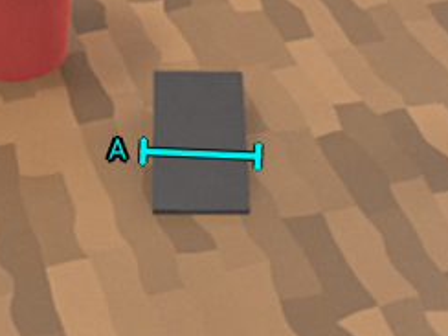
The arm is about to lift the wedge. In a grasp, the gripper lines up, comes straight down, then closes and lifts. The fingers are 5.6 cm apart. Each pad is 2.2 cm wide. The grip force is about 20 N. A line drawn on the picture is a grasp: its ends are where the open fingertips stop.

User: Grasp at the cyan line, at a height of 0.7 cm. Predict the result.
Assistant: It's held firmly, and lifts cleanly.
